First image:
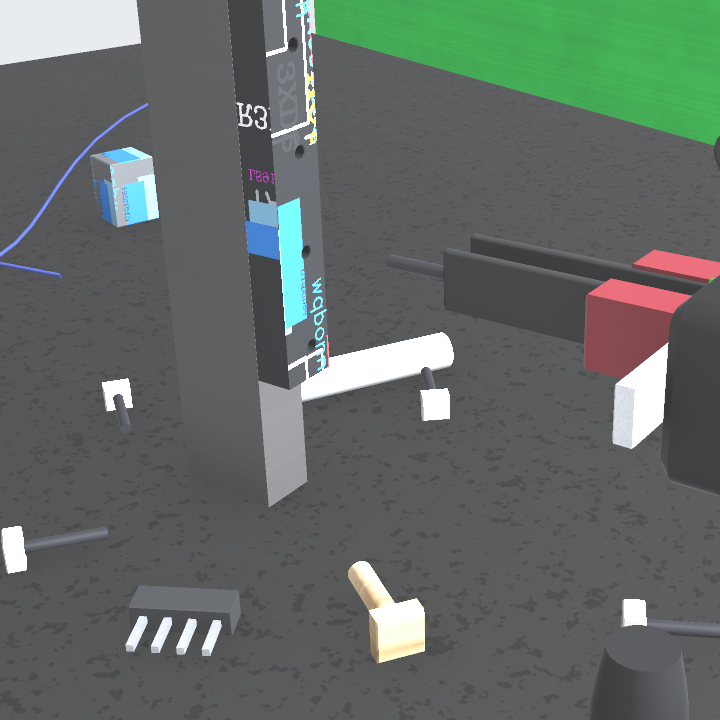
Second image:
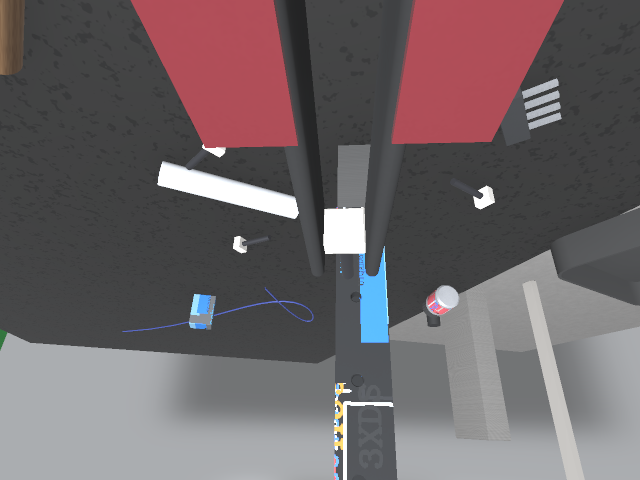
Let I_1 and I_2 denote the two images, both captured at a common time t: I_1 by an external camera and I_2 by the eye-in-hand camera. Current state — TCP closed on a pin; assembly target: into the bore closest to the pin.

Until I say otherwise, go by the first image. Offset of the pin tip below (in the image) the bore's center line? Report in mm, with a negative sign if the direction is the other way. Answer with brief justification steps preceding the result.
Tip at x=390, y=261, bore at x=306, y=252
Gap along the axis ≈ 32.3 mm
Pushed straight in, it lands at x=312, y=243
Its miss has a component of 10.1 px up in the image
Scale that way ≈ 2.97 px/mm
Offset = 10.1 / 2.97 = 3.4 mm
So: -3.4
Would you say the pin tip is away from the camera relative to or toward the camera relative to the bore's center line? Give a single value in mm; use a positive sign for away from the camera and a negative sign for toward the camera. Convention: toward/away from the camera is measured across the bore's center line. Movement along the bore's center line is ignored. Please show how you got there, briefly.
The first image: tip at x=390, y=261, bore at x=306, y=252
The second image: tip at x=347, y=273, bore at x=356, y=296
Let g be the gap along the axis, d the offset away from the first image's camera, and s the offset downward in the first image
s ≈ -3.4 mm
In the first image it looks 27.1 mm out along the axis: 0.8 g + 0.6 d = 27.1
In the second image it looks -3.3 mm across the axis (right is positive): -0.93 d + 0.38 s = -3.3
Solving: g = 32.3 mm, d = 2.2 mm
So: 2.2
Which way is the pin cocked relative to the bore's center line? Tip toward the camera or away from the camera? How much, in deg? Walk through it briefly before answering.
Tip at x=390, y=261
10 mm back along its center line: x=415, y=266
If it were straight, that would be at x=415, y=266
The difference has a component of 0.3 px away from the camera
At about 1.67 px/mm, that's 0.3 / 1.67 = 0.2 mm
Its back end leans asin(0.2 / 10) = 1° that way, so its tip points toward the camera
So: 1° toward
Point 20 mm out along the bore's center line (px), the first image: x=353, y=263
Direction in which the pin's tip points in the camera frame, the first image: [-0.81, -0.22, 0.54]
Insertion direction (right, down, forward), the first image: [-0.80, -0.22, 0.56]
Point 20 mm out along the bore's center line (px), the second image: x=356, y=280
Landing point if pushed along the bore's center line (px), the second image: x=348, y=301
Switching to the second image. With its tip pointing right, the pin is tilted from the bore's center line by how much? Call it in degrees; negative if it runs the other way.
1
